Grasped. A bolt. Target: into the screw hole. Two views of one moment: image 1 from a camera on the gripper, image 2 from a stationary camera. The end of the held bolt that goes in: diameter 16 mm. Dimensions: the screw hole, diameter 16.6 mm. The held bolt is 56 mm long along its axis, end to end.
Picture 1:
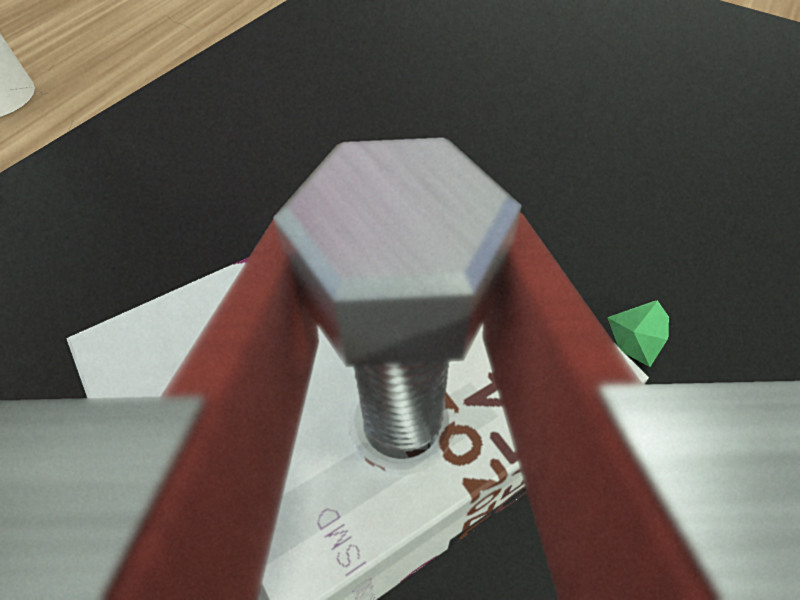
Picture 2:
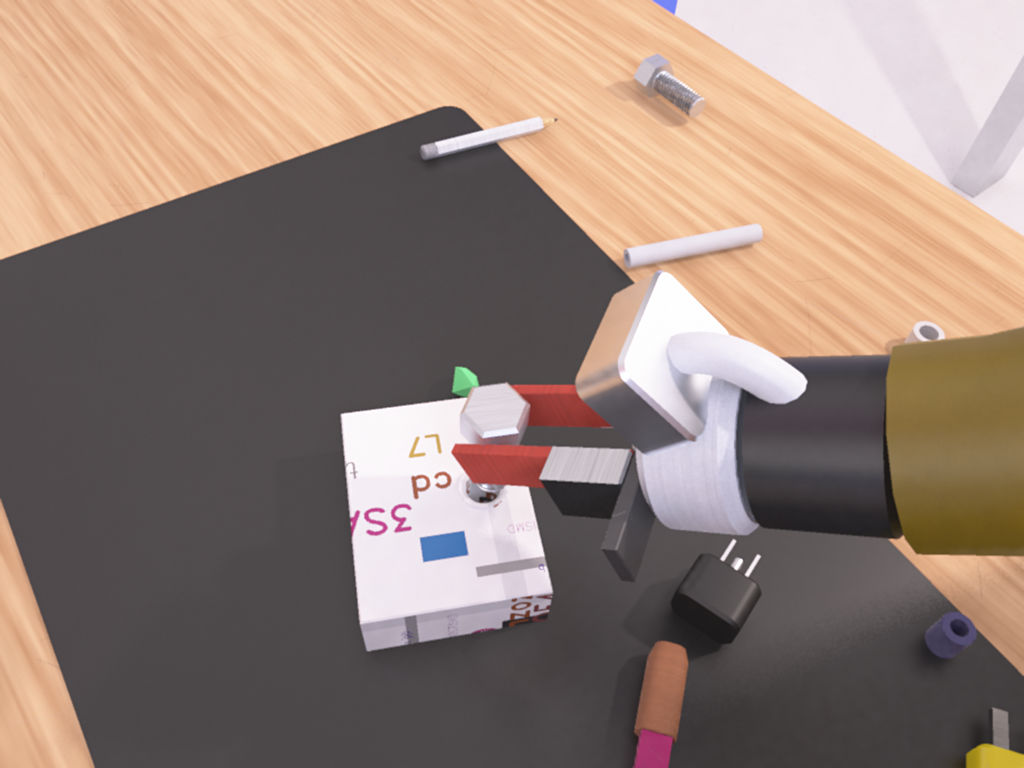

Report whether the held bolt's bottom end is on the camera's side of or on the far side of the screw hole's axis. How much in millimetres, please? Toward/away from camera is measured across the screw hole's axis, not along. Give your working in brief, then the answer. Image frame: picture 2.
Picture 2: tip at (491, 477), screw hole at (483, 486)
Picture 1: tip at (402, 413), screw hole at (401, 417)
Let g be the gap along the axis, d the offset away from picture 2's camera, and s the offset to the right in picture 2
s ≈ 3.6 mm
In picture 2 it looks 3.9 mm out along the axis: 0.5 g + 0.86 d - 0.01 s = 3.9
In picture 1 it looks 0.2 mm across the axis (right is positive): 0.93 d + 0.36 s = 0.2
Solving: g = 9.9 mm, d = -1.2 mm
Final answer: 1.2 mm to the camera's side
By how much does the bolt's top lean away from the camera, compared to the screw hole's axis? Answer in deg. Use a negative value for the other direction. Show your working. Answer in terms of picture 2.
If it were straight, the bolt would be seen about 31° from end-on
It's seen about 30° from end-on
Its top leans 31 - 30 = 1° towards the camera, so its tip points away from the camera
Final answer: -1
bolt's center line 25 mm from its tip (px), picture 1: (401, 345)
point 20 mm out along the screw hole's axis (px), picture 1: (401, 370)
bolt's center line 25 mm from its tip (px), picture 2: (493, 448)
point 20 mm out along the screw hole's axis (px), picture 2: (484, 463)
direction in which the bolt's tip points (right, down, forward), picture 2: [-0.05, 0.59, 0.81]
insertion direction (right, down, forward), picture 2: [-0.05, 0.60, 0.80]
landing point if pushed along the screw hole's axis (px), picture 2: (490, 488)
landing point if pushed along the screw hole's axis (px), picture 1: (402, 434)
